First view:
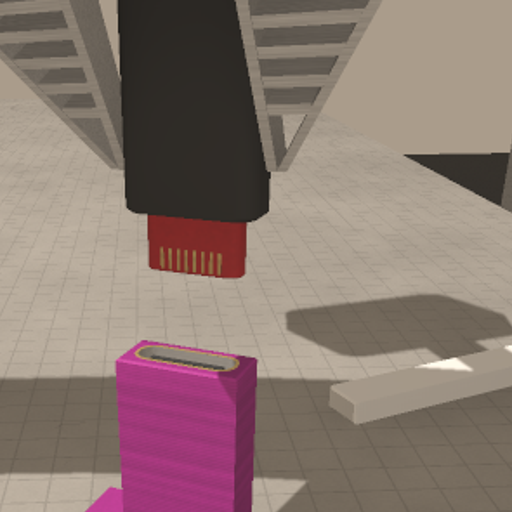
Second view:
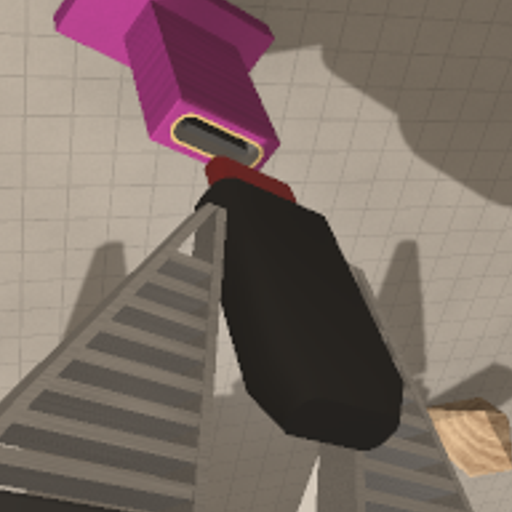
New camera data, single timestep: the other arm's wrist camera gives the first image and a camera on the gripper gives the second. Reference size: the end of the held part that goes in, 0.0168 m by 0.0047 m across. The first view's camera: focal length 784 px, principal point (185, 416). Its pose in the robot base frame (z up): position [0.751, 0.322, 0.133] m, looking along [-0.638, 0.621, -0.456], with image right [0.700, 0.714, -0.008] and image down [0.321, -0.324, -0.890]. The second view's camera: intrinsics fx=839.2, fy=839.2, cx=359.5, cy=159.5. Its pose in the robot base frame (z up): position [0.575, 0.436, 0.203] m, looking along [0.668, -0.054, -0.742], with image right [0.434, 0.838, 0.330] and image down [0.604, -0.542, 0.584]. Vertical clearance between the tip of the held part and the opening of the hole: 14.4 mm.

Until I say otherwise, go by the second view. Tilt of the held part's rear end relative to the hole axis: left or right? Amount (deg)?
0 degrees

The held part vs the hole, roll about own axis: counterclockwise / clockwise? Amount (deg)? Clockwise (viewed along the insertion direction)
0 degrees

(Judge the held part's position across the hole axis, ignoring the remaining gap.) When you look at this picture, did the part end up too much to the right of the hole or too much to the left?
right

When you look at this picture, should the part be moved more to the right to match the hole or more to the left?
left

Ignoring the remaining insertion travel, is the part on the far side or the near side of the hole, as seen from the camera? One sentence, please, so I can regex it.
It is on the near side.

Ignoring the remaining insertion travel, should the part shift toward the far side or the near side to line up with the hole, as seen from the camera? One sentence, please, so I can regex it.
It should shift toward the far side.
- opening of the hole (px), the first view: (186, 357)
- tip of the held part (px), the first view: (196, 270)
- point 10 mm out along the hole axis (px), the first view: (185, 301)
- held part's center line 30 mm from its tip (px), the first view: (195, 72)
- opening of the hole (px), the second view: (217, 142)
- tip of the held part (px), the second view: (248, 179)
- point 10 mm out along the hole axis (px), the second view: (229, 176)
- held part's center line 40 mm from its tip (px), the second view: (319, 364)
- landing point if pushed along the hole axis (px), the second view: (230, 131)
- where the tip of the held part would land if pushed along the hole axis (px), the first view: (196, 352)
